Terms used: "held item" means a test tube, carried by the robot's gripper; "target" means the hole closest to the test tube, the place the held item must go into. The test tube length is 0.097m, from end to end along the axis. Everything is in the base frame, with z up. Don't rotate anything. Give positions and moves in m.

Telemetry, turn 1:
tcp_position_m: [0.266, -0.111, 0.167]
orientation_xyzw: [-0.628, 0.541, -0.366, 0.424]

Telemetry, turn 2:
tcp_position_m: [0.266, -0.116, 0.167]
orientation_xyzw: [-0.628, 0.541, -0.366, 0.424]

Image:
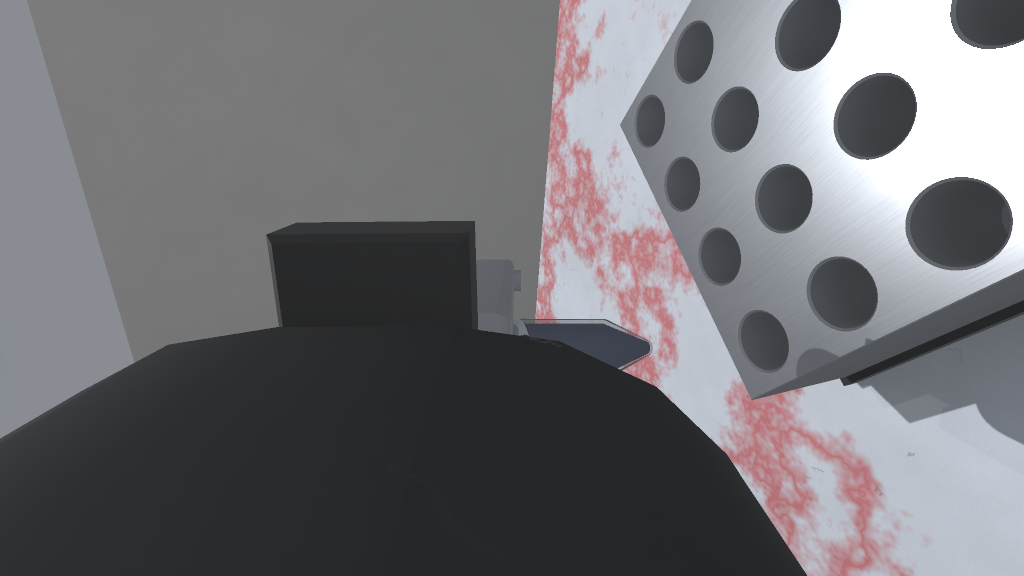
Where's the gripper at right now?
[0.266, -0.116, 0.167]
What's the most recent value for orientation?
[-0.628, 0.541, -0.366, 0.424]
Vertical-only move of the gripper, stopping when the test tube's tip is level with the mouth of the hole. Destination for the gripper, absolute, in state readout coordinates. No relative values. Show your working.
Now at [0.266, -0.116, 0.167]
Move by [0.000, 0.000, -0.051]
x: 0.266 + 0.000 = 0.266
y: -0.116 + 0.000 = -0.116
z: 0.167 - 0.051 = 0.116
Answer: [0.266, -0.116, 0.116]
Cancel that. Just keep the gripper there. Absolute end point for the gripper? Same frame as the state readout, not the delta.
[0.266, -0.116, 0.167]
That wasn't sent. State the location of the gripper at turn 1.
[0.266, -0.111, 0.167]
